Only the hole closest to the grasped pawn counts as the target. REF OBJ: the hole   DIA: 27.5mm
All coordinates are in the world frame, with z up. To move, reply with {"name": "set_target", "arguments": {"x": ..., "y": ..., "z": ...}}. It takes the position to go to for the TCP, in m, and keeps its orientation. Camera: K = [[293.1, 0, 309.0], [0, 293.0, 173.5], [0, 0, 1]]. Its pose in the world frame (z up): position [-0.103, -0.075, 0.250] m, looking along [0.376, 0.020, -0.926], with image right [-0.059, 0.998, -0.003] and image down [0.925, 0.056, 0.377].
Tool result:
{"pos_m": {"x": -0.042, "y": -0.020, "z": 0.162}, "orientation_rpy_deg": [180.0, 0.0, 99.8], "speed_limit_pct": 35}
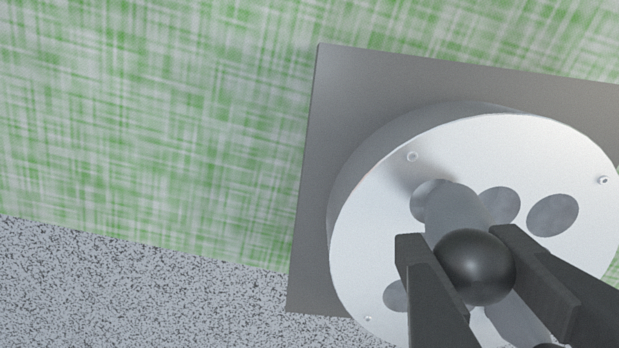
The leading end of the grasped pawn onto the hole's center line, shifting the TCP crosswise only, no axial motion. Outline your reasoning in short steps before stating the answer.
Now at {"x": -0.042, "y": -0.020, "z": 0.162}
Move by {"x": 0.001, "y": -0.005, "z": 0.000}
x: -0.042 + 0.001 = -0.041
y: -0.020 - 0.005 = -0.025
z: 0.162 + 0.000 = 0.162
Answer: {"name": "set_target", "arguments": {"x": -0.041, "y": -0.025, "z": 0.162}}
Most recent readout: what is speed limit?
35%
